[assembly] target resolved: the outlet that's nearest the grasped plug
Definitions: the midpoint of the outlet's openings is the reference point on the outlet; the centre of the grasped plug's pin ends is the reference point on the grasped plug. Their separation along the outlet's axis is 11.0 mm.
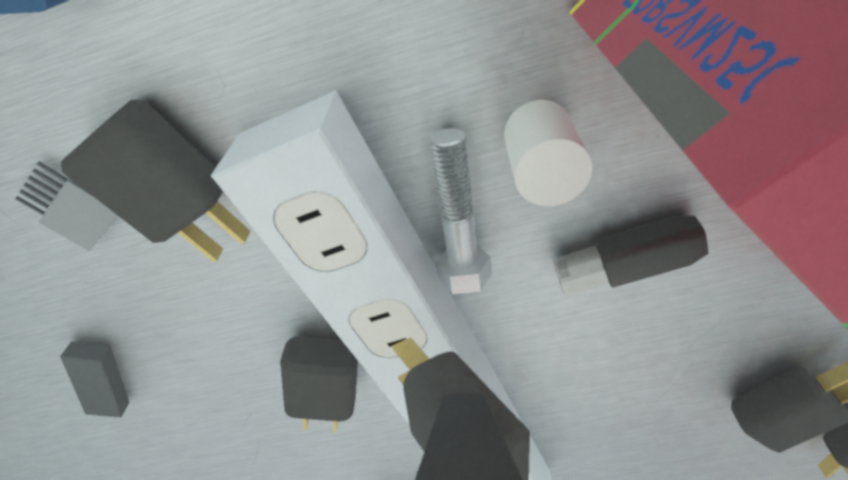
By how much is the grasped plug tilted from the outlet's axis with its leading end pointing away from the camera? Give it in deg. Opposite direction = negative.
+11
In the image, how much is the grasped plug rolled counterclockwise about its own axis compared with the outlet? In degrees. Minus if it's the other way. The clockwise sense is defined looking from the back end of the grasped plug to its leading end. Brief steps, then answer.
Across its leading end, its midline runs from [394, 362] to [413, 353]
Matched to the outlet, that would run from [395, 364] to [412, 351]
So it's rolled about 20° clockwise
Answer: -20
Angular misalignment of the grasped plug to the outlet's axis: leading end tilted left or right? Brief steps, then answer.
Leading end at [403, 357]
20 mm back along its center line: [439, 401]
If it were straight, that would be at [400, 416]
The difference has a component of 37.8 px right
At about 3.69 px/mm, that's 37.8 / 3.69 = 10.2 mm
Its back end leans asin(10.2 / 20) = 31° that way, so its leading end points left
Answer: left
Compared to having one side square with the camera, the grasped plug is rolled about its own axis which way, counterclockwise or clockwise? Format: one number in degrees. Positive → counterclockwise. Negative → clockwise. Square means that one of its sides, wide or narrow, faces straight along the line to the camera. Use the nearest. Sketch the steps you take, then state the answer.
Across its leading end, its midline runs from [394, 362] to [413, 353]
Square to the camera, that would run from [395, 364] to [412, 351]
So it's rolled about 20° clockwise
Answer: -20
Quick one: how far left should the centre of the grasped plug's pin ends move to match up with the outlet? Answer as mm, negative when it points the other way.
+5.3
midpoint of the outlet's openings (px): [388, 330]
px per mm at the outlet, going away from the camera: 2.2
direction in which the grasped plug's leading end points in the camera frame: [-0.52, -0.43, 0.74]
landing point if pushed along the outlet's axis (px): [405, 330]
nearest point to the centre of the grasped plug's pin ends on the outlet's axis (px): [386, 357]
